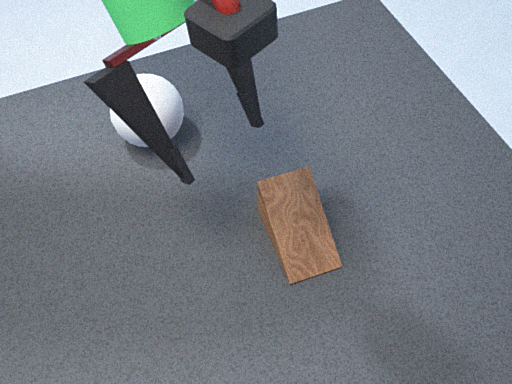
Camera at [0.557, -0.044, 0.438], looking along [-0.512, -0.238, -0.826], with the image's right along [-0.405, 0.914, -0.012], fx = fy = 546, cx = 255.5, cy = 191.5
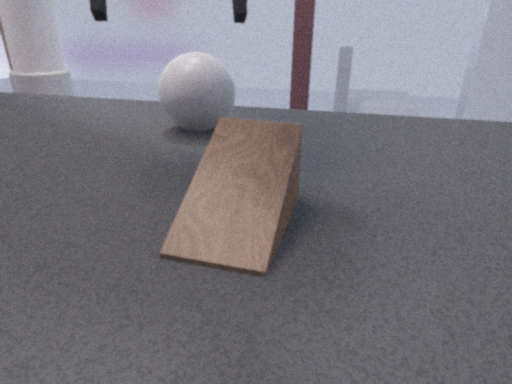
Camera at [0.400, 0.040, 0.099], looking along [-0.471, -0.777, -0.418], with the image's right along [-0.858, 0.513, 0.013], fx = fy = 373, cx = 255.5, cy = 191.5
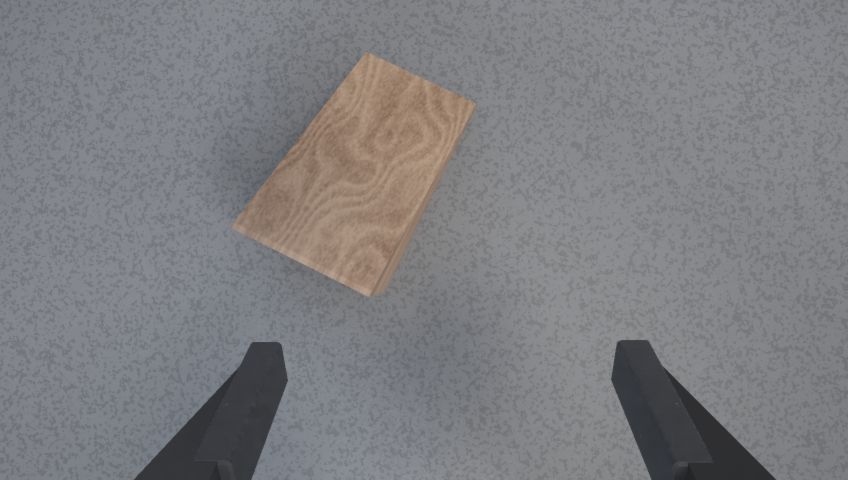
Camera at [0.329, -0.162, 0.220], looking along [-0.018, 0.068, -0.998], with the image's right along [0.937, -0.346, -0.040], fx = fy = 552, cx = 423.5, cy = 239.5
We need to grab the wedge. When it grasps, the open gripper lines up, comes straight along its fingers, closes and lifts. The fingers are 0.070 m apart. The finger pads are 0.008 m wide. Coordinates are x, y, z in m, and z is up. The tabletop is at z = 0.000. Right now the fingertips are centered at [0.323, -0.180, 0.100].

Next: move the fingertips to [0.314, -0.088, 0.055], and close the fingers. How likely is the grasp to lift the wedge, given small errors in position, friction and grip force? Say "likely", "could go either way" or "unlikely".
unlikely

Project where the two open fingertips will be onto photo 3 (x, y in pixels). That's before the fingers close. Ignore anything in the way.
[204, 67] and [430, 61]
